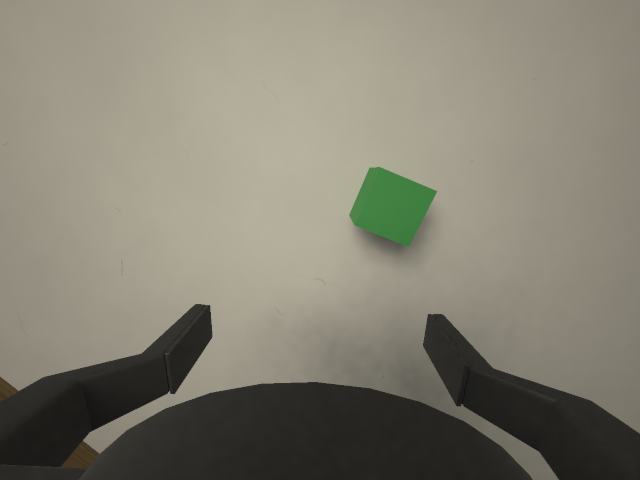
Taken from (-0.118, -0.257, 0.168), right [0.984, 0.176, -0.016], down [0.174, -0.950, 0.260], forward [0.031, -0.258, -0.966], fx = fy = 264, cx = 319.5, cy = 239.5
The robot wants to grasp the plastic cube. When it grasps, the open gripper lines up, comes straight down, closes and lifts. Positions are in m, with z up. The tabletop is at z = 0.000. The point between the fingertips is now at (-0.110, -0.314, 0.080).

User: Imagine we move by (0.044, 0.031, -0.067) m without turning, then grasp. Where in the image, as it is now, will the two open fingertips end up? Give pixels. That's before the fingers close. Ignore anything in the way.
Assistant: (334, 225) and (469, 231)

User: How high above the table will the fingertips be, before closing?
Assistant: 0.012 m

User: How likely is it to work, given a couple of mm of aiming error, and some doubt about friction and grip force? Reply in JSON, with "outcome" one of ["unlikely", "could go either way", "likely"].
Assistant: {"outcome": "could go either way"}

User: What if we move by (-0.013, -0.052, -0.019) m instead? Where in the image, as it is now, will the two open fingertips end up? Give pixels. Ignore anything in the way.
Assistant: (194, 385) and (356, 392)

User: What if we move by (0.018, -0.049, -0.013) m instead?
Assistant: (254, 401) and (423, 408)

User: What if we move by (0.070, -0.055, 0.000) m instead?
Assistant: (360, 455) and (544, 463)

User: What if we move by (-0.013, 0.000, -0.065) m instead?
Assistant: (234, 259) and (366, 264)

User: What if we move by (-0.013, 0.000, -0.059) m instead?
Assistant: (231, 262) and (367, 267)

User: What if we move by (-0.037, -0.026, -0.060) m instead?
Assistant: (189, 293) and (319, 298)

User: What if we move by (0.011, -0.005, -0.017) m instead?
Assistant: (251, 313) and (433, 320)
